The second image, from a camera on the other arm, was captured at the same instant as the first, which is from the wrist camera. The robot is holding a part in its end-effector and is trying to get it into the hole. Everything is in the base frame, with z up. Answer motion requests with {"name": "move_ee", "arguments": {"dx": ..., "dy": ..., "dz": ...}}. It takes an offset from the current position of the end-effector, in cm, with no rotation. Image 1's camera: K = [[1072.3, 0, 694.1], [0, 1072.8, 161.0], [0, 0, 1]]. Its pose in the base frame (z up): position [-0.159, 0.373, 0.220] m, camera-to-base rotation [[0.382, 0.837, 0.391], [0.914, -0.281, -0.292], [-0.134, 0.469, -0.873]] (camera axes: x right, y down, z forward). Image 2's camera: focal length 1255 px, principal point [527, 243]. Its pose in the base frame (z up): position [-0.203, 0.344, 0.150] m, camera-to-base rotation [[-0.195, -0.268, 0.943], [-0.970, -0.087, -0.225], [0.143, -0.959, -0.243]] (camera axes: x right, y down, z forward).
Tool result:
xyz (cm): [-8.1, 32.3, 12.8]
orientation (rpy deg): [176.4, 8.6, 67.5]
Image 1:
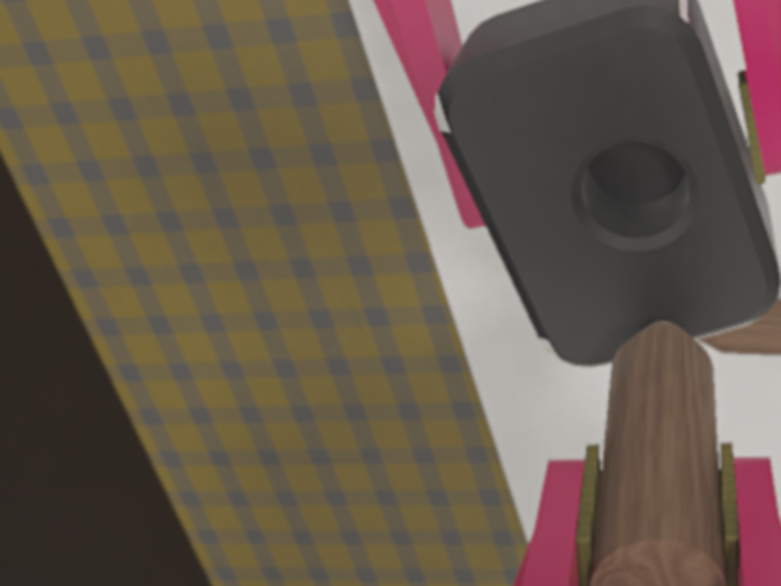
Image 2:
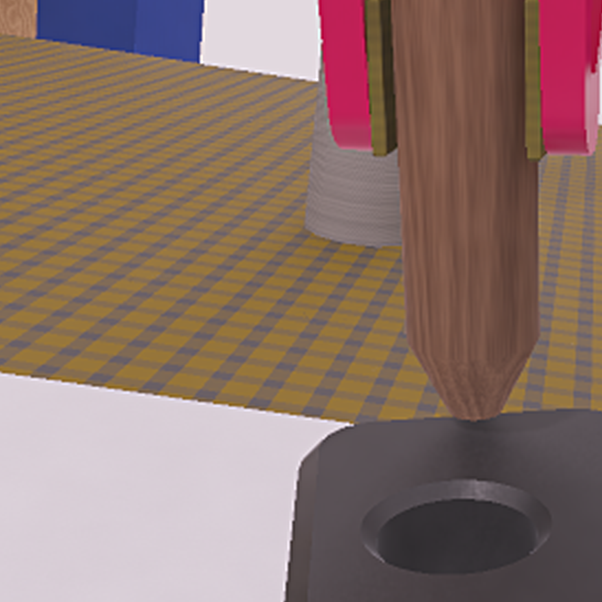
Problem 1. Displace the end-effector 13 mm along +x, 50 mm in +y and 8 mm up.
{"name": "move_ee", "arguments": {"dx": 1.3, "dy": 5.0, "dz": 0.8}}

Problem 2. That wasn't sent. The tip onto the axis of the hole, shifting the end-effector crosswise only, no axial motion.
{"name": "move_ee", "arguments": {"dx": -2.2, "dy": 0.5, "dz": -0.1}}
